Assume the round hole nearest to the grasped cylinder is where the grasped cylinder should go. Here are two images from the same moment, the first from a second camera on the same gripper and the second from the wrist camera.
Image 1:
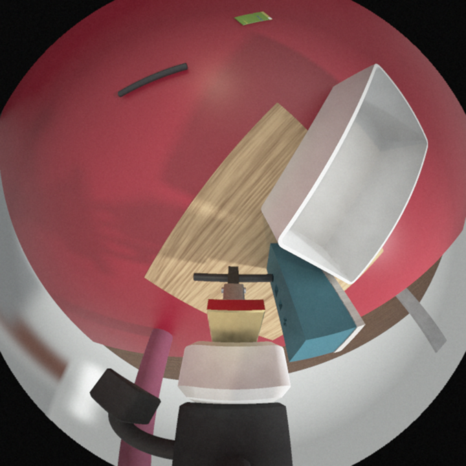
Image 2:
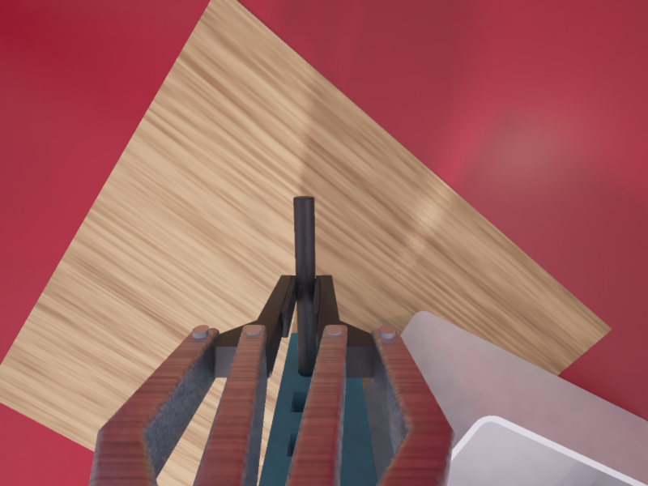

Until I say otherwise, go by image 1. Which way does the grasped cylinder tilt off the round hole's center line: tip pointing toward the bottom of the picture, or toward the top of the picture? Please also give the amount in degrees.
0°
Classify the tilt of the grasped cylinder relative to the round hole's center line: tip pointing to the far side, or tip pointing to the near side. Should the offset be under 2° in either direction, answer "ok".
ok
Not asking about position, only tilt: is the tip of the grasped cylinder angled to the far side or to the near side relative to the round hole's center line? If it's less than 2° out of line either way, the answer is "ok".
ok
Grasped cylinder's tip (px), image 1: [271, 277]
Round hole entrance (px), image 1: [272, 278]
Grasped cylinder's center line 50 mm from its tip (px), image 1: [223, 277]
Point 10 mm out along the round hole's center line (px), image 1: [263, 278]
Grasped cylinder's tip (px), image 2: [307, 367]
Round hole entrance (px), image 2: [307, 370]
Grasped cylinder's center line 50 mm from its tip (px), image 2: [305, 269]
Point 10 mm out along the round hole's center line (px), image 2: [307, 352]
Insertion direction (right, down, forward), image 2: [0.00, 0.97, 0.26]
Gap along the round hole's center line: 1.0 mm
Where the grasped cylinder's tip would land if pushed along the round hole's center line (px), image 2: [307, 369]
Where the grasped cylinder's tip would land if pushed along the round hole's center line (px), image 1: [272, 277]
